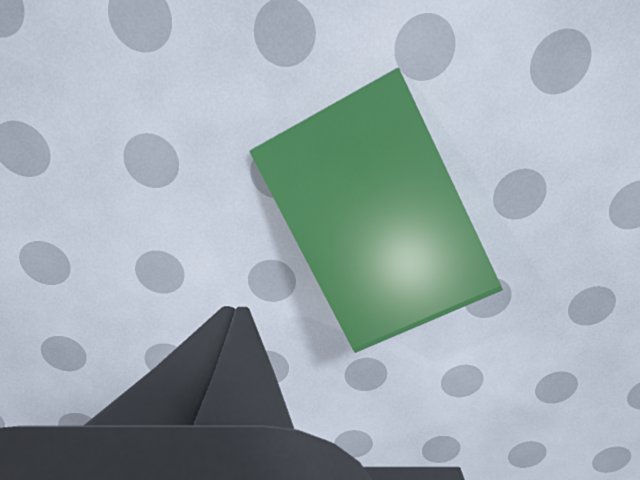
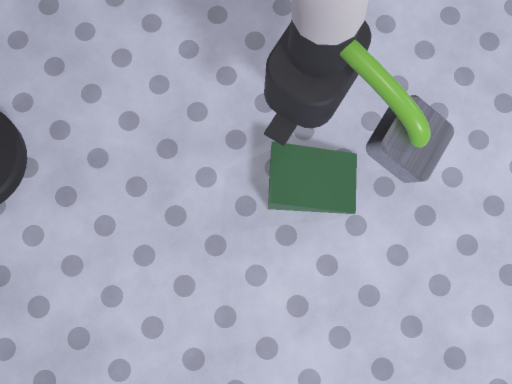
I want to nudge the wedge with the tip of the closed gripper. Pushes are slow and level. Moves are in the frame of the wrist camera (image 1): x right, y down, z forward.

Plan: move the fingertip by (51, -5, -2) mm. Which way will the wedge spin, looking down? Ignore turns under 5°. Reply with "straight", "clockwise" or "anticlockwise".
anticlockwise

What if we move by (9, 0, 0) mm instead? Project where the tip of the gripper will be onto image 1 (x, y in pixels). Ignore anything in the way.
(260, 315)
